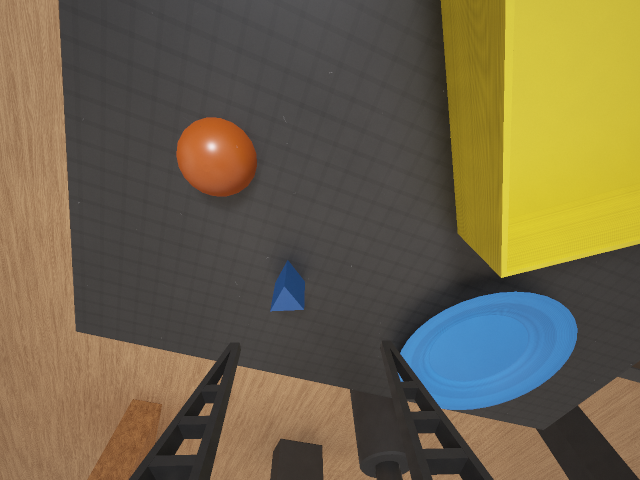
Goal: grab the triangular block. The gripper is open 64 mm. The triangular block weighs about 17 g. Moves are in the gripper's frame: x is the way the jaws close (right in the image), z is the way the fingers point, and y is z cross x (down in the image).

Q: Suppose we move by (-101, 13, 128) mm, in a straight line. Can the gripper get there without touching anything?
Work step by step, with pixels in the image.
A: Path of the gripper's tip: (311, 345) to (194, 237)
Height above the table: 147 mm to 19 mm
Nothing is in the way.
Answer: Yes
